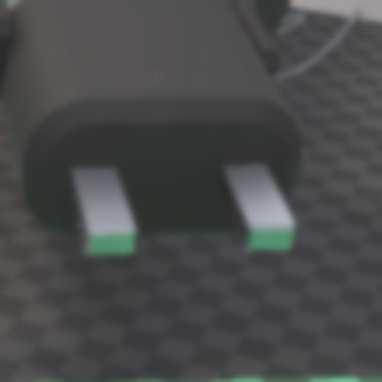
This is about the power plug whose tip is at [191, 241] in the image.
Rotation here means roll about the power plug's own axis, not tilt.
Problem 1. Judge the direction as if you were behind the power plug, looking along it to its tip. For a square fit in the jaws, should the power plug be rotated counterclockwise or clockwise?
counterclockwise

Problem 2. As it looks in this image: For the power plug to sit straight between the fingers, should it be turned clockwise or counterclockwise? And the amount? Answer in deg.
8 degrees clockwise
